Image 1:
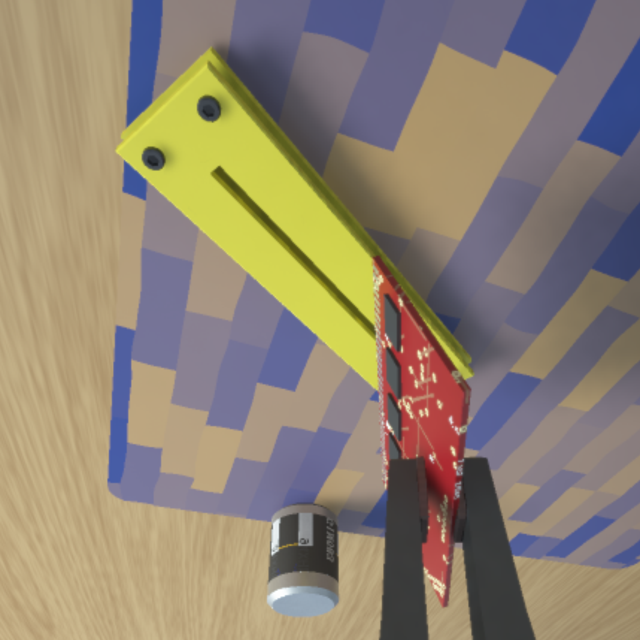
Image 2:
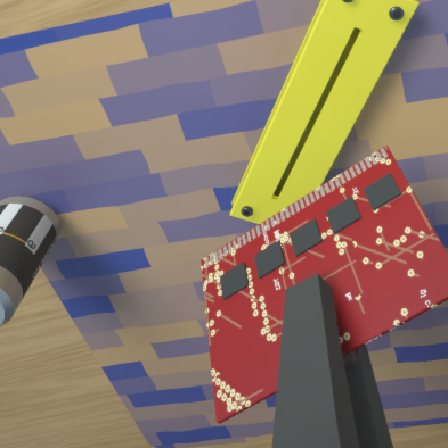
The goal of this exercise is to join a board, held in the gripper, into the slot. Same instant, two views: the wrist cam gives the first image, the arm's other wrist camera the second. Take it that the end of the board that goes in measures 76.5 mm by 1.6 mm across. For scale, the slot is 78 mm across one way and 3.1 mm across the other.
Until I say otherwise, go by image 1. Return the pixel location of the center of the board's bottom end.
[380, 387]

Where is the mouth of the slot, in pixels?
[328, 286]

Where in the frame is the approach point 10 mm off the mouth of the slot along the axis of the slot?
[329, 312]

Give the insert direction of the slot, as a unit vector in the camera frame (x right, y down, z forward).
[-0.05, -0.82, 0.58]

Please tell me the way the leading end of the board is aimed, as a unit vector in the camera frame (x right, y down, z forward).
[-0.34, -0.70, 0.63]

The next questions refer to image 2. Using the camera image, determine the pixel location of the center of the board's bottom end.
[291, 205]

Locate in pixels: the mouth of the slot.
[313, 121]

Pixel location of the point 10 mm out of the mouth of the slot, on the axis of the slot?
[314, 138]

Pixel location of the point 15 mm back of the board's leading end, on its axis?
[303, 246]

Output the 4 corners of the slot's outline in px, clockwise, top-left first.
[354, 27], [362, 31], [278, 199], [271, 197]

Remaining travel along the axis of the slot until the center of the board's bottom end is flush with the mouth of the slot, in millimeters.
19.9 mm

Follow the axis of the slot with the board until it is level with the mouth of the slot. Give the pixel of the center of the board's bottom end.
[291, 166]

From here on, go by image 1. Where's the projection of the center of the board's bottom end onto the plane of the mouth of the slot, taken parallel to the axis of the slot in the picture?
[377, 335]

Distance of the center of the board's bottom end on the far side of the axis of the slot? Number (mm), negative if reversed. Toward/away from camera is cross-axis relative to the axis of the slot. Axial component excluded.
17.5

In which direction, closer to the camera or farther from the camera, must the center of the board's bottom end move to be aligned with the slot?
Closer

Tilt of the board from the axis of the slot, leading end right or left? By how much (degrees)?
17° left

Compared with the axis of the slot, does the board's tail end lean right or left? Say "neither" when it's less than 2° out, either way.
Right

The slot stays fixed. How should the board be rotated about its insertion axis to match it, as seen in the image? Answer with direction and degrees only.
counterclockwise 34 degrees

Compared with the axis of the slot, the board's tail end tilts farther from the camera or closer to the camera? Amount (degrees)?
7° closer

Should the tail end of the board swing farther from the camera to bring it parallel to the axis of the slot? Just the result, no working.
Yes

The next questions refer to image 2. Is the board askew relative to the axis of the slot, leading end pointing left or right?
Left

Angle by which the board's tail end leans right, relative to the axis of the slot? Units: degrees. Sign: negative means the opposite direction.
14

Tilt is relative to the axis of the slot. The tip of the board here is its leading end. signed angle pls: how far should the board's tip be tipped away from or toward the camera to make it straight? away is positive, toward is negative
+11°

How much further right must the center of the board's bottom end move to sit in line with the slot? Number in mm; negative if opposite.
8.4

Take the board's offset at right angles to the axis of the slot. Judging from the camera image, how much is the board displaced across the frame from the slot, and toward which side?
8.4 mm toward the left
